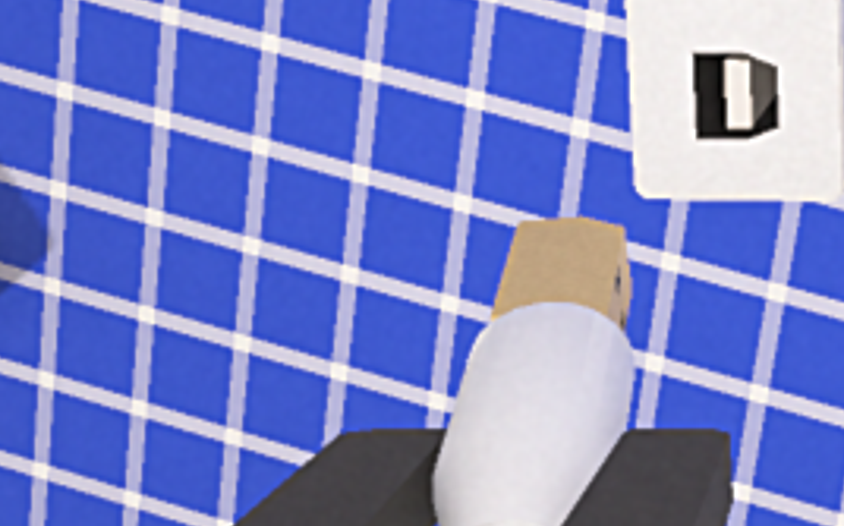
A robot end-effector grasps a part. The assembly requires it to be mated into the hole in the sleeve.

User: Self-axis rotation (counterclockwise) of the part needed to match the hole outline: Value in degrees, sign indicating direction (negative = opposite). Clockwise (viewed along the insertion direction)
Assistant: -1
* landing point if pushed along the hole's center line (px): (689, 130)

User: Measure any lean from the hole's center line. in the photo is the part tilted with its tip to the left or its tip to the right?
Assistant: left

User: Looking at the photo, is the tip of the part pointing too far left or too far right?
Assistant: It's pointing too far left.
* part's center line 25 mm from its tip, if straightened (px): (434, 427)
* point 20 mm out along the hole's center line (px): (674, 171)

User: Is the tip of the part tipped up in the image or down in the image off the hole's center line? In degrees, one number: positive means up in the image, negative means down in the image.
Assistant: 12

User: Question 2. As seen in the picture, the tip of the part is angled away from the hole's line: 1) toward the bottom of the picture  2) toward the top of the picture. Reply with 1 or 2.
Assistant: 2
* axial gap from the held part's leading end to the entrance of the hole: 30 mm
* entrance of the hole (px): (736, 96)
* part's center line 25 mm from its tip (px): (523, 498)

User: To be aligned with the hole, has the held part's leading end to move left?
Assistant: no

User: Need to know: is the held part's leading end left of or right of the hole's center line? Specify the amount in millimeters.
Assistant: left, 4 mm

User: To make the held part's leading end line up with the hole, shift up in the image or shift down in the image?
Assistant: up

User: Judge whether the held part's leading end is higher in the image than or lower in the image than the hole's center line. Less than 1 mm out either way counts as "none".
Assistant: lower
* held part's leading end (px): (577, 260)
